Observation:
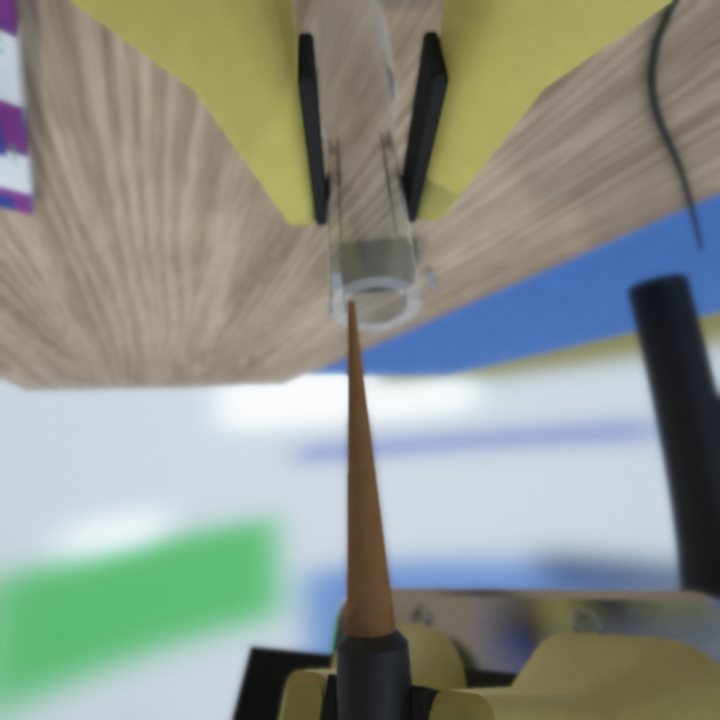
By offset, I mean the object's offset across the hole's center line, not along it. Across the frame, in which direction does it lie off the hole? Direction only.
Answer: left
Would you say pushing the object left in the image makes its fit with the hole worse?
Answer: Yes
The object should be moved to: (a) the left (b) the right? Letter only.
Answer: b
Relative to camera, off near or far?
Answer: Near
